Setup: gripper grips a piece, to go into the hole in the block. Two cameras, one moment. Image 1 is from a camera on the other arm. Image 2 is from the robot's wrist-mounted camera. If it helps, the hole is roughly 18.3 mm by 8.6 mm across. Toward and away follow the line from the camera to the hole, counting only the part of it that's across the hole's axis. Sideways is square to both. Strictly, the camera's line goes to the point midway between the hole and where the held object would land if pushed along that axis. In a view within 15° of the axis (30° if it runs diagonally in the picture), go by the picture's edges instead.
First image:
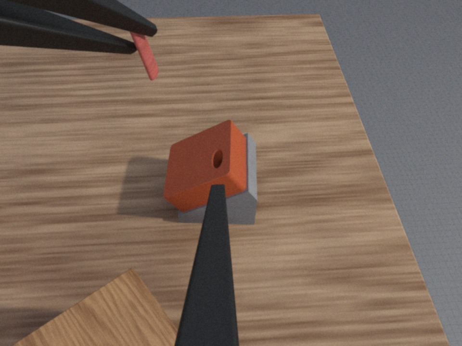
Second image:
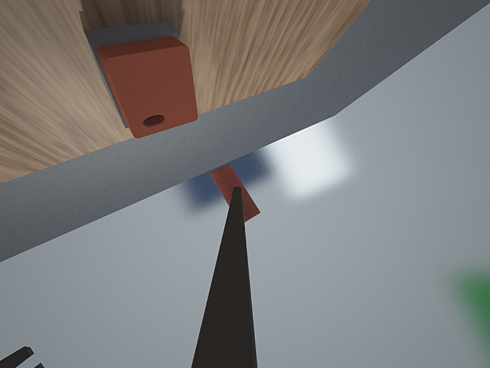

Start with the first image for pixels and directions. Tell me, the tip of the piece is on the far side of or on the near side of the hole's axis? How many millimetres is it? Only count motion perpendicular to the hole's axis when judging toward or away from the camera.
Far side, 15.2 mm
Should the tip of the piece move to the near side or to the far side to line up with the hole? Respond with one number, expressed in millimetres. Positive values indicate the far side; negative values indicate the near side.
-15.2
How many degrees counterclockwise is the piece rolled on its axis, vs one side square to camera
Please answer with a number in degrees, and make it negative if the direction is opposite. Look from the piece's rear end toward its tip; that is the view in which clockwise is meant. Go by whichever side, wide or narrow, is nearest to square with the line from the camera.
-21
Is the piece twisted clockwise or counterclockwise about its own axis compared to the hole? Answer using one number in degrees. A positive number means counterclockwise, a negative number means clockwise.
0
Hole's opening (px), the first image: (217, 158)
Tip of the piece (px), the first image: (153, 73)
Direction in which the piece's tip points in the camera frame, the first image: [0.20, 0.64, 0.75]
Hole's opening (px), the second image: (154, 120)
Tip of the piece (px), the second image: (220, 169)
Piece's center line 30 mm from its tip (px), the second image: (243, 206)
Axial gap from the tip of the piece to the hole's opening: 78.4 mm
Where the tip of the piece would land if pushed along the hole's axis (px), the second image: (174, 114)
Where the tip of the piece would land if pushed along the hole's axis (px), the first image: (217, 142)
